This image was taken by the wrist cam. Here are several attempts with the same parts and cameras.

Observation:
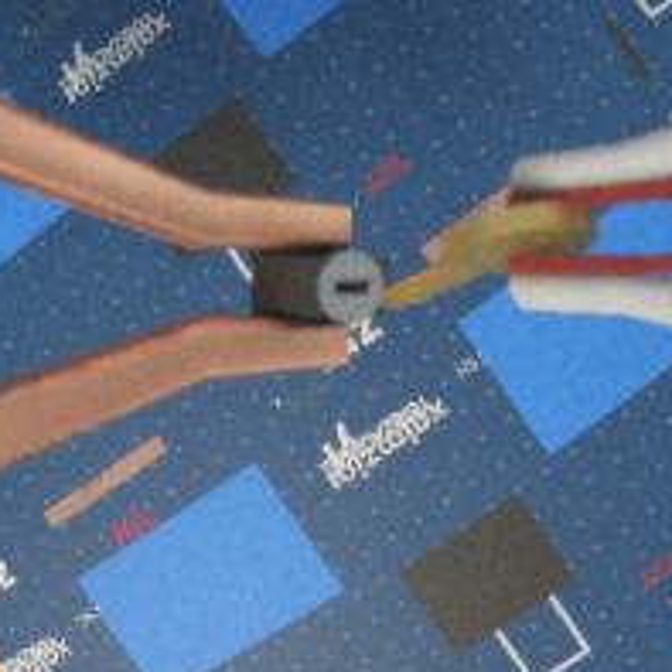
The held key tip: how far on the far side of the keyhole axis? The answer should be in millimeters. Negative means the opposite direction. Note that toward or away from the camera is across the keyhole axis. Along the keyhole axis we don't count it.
1.5
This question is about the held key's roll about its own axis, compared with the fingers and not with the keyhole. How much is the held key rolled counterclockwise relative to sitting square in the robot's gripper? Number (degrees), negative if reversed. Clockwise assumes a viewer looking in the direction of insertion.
0
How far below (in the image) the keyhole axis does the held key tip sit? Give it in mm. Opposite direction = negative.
1.7
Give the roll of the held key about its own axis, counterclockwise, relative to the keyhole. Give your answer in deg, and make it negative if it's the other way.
0
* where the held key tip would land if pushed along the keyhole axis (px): (358, 298)

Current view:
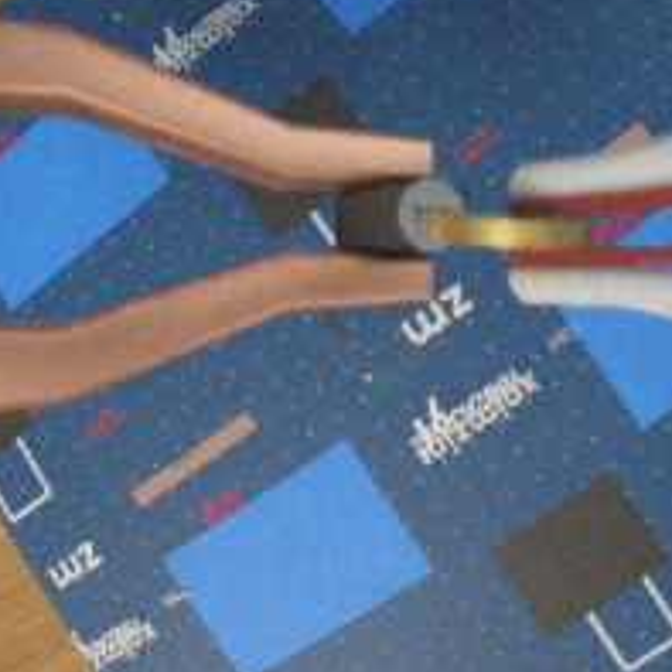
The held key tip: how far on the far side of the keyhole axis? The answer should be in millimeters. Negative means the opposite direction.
-2.4
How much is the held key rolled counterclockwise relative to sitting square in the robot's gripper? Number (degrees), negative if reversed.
0
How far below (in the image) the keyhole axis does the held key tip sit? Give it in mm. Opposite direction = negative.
0.2
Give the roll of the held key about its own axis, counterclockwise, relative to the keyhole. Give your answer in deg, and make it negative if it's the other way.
0
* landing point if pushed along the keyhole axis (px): (419, 217)

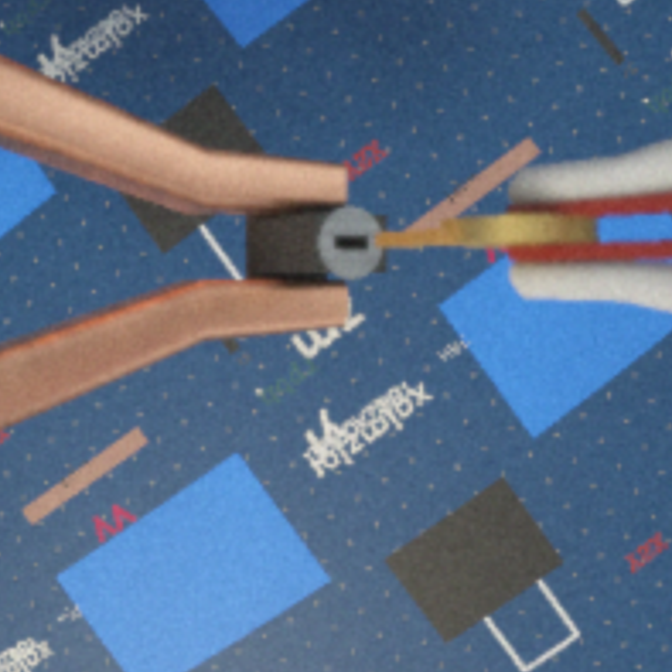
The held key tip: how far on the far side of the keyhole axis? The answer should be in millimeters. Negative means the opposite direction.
0.0
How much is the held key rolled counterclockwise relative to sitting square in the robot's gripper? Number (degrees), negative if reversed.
0
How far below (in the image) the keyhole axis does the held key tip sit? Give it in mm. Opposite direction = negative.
0.0
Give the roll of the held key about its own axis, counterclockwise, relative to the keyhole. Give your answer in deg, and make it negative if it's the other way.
0
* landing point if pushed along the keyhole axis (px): (351, 242)

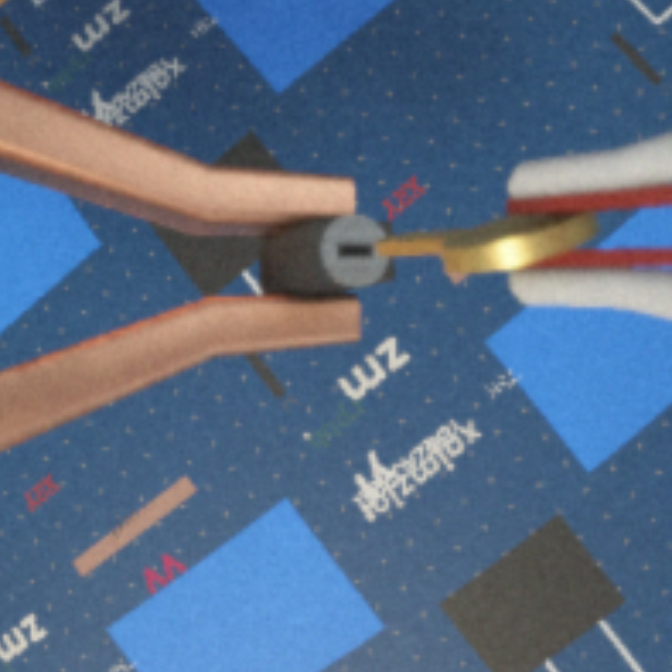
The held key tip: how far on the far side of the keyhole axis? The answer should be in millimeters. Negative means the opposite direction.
1.4
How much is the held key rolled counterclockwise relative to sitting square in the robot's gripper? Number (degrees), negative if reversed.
18
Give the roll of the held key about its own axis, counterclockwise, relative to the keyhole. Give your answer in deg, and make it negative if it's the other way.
18
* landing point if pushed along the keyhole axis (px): (363, 250)

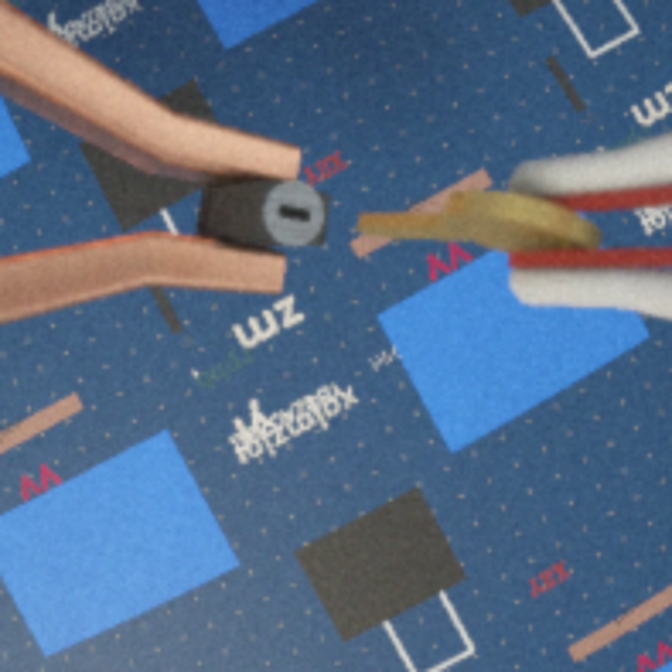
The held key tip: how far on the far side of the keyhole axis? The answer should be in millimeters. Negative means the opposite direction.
-2.4
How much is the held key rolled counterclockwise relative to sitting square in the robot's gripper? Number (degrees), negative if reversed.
-17
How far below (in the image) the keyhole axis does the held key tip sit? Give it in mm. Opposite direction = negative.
3.1
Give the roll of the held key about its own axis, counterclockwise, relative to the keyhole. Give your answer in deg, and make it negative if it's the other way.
-9
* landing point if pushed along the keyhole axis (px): (283, 230)

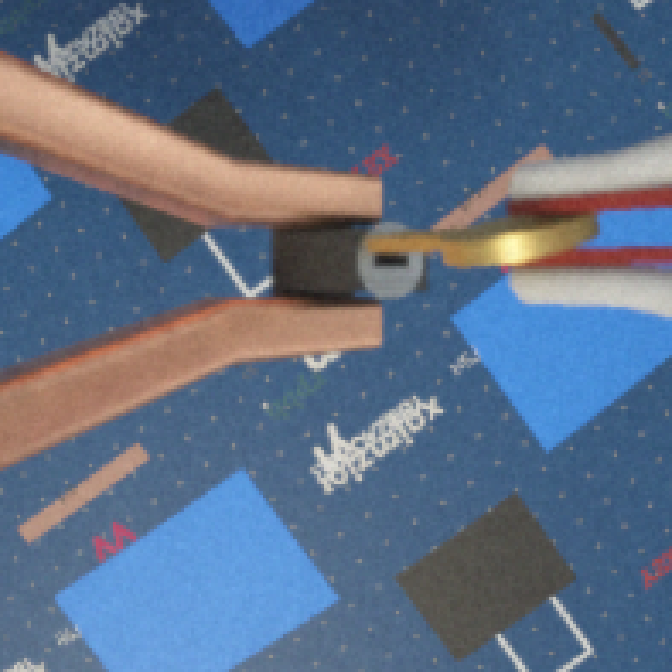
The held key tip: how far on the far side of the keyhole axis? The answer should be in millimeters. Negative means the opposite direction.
-3.2
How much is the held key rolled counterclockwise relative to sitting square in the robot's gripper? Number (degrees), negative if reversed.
15
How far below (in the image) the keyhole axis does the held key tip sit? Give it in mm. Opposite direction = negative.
-3.0
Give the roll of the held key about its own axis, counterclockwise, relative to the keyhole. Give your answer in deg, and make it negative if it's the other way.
15
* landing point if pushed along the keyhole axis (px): (373, 242)

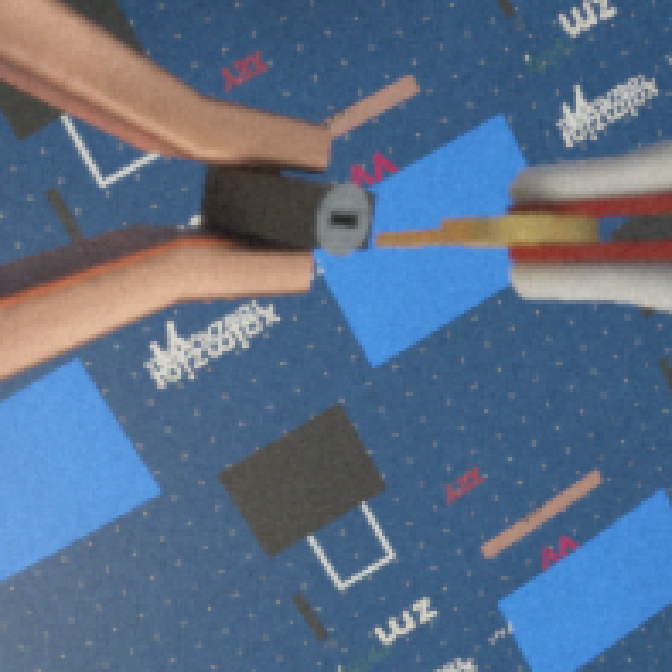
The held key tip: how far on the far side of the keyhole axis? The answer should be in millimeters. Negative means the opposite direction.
1.8
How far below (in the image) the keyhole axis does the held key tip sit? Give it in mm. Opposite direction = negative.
1.7
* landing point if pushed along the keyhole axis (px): (348, 232)

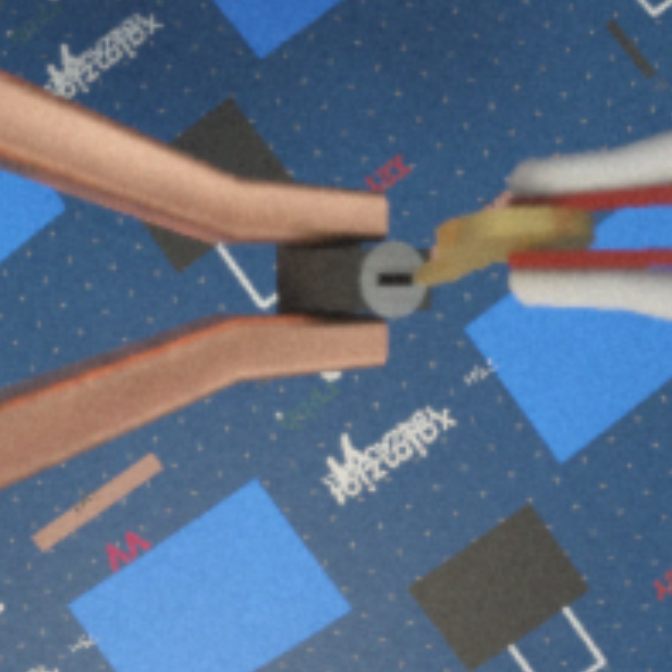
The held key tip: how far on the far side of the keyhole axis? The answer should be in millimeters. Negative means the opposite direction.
6.0
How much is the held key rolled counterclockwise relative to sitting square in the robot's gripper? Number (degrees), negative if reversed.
0
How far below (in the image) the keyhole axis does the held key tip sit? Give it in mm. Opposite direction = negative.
-0.2
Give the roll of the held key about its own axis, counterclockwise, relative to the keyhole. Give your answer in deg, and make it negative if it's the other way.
-1
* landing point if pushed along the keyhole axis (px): (425, 279)
